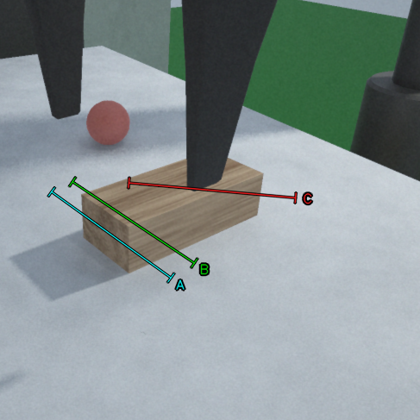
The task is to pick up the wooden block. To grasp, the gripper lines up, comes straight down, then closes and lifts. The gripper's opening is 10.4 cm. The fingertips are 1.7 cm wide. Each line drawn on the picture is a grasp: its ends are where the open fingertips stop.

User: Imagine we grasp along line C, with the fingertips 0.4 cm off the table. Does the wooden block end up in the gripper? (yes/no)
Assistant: no
